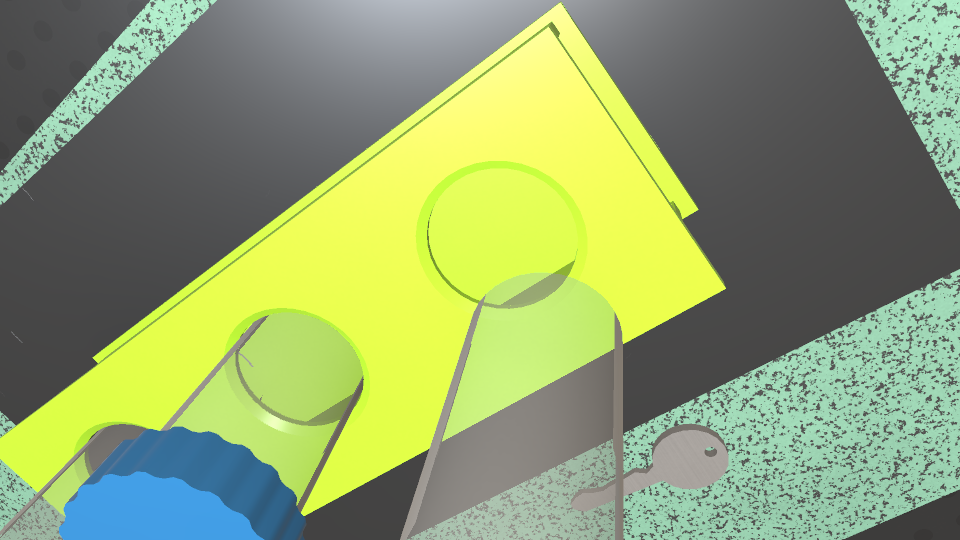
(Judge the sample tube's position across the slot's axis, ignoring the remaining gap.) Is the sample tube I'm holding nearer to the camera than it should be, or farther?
It's farther than it should be.
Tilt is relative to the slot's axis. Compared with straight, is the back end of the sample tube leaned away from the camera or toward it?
Away from the camera
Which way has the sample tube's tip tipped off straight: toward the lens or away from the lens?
Toward the lens, by 4°.
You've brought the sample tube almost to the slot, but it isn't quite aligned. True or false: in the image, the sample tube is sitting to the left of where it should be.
False
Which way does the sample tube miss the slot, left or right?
right
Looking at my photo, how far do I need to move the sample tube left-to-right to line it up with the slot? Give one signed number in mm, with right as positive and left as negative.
-11 mm
